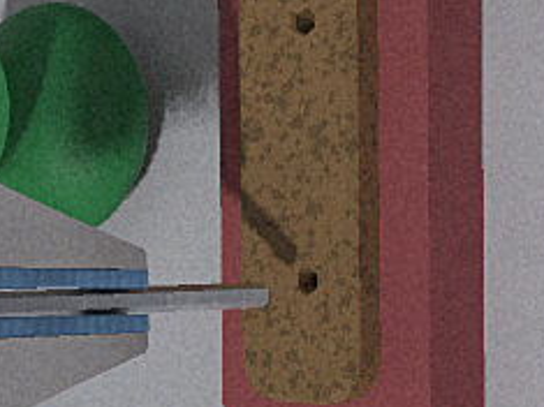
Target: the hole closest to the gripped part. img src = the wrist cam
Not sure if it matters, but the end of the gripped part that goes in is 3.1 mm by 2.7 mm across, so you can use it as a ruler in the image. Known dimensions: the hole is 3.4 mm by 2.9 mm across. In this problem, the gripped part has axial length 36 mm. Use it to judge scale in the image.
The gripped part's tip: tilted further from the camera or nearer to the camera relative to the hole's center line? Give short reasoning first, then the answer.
Tip at (265, 294)
30 mm back along its center line: (18, 304)
If it were straight, that would be at (73, 302)
The difference has a component of 71.3 px further from the camera
At about 6.44 px/mm, that's 71.3 / 6.44 = 11.1 mm
Its back end leans asin(11.1 / 30) = 22° that way, so its tip points nearer to the camera
Answer: Nearer
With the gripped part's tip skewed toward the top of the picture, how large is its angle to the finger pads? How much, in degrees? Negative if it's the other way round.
1
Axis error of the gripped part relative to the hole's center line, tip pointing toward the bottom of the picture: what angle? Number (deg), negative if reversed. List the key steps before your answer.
Tip at (265, 294)
30 mm back along its center line: (18, 304)
If it were straight, that would be at (73, 302)
The difference has a component of 0.6 px toward the bottom of the picture
At about 9.39 px/mm, that's 0.6 / 9.39 = 0.1 mm
Its back end leans asin(0.1 / 30) = 0° that way
Answer: 0
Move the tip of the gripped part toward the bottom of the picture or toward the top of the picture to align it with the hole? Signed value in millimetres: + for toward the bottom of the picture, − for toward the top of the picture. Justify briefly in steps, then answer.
Tip at (265, 294), hole at (305, 280)
Gap along the axis ≈ 7.7 mm
Pushed straight in, it lands at (305, 292)
Its miss has a component of 12.6 px toward the bottom of the picture
Scale that way ≈ 7.85 px/mm
Offset = 12.6 / 7.85 = 1.6 mm
Answer: -1.6
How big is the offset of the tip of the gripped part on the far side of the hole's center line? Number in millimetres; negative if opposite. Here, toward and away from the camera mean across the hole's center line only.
0.2
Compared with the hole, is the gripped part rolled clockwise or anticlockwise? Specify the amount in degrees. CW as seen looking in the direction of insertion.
Unclear from this view: somewhere between 18 degrees clockwise and 11 degrees anticlockwise. I'd look again from closer, or from another side.
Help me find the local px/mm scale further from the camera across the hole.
6.2
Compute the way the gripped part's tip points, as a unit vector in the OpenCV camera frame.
[0.79, -0.04, 0.61]
